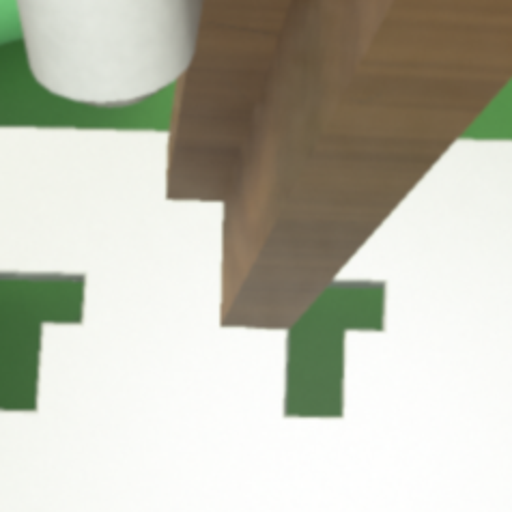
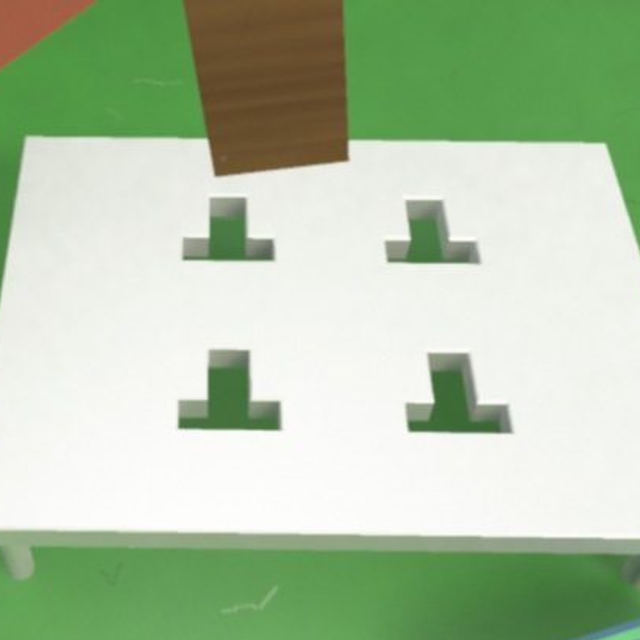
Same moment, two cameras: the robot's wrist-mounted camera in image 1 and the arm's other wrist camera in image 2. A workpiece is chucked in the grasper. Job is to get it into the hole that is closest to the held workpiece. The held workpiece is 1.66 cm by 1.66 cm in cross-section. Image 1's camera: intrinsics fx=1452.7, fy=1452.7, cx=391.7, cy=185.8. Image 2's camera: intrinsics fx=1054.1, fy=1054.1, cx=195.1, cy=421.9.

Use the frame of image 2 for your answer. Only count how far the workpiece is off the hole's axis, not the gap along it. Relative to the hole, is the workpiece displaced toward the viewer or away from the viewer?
Toward the viewer

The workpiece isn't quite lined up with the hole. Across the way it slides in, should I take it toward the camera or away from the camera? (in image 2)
away

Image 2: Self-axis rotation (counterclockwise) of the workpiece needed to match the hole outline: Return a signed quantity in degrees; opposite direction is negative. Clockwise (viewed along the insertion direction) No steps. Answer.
-1

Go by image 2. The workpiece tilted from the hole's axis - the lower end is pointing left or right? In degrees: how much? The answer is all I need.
Right, 9°

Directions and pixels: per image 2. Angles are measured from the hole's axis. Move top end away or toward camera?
away

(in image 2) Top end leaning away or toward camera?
toward
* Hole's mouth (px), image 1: [315, 348]
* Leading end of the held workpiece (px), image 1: [255, 238]
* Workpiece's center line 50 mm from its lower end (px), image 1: [336, 74]
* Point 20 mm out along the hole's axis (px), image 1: [312, 330]
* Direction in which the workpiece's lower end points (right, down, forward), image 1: [-0.18, 0.23, 0.96]
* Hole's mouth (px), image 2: [229, 387]
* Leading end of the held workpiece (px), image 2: [278, 127]
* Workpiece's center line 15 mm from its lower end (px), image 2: [267, 26]
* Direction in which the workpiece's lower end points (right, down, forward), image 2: [0.15, 0.55, 0.82]
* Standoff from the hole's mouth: 60.2 mm
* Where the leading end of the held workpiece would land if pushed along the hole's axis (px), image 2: [254, 403]
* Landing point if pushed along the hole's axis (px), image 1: [282, 320]

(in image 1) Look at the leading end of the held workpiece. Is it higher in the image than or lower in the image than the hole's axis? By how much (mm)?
Higher, 3.6 mm

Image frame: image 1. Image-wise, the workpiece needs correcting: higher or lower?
Lower
